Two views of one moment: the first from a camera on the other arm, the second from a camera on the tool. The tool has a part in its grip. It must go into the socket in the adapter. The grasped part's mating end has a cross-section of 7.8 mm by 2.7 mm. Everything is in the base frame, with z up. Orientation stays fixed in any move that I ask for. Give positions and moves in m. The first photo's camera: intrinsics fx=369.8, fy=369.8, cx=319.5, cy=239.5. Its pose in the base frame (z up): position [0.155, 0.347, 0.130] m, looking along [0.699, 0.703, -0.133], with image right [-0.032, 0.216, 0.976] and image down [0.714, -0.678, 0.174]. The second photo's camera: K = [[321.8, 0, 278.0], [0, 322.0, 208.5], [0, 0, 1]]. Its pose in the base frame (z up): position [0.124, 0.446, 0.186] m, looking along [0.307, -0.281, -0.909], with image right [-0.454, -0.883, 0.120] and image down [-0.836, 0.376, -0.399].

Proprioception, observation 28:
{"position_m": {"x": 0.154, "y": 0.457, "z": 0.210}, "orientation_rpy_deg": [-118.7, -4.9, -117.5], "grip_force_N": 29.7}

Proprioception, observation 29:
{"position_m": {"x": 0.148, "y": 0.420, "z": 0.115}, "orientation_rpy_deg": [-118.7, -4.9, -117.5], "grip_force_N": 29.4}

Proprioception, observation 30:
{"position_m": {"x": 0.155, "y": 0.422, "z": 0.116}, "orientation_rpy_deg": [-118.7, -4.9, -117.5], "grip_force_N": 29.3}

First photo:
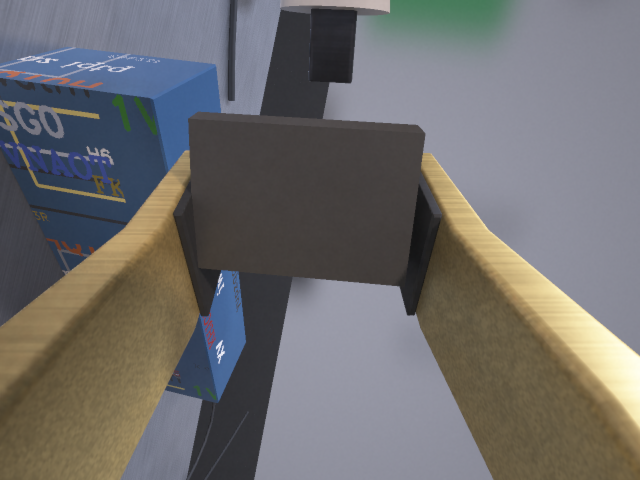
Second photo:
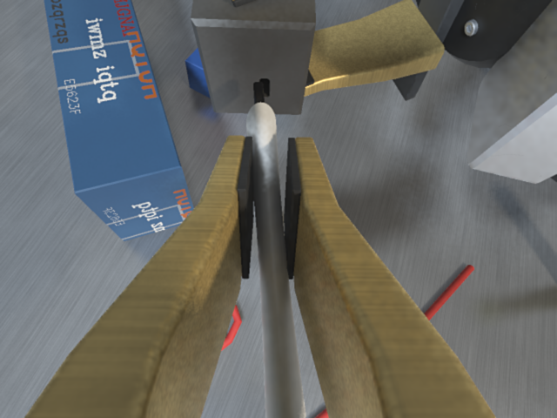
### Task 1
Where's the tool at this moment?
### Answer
{"x": 0.155, "y": 0.422, "z": 0.116}
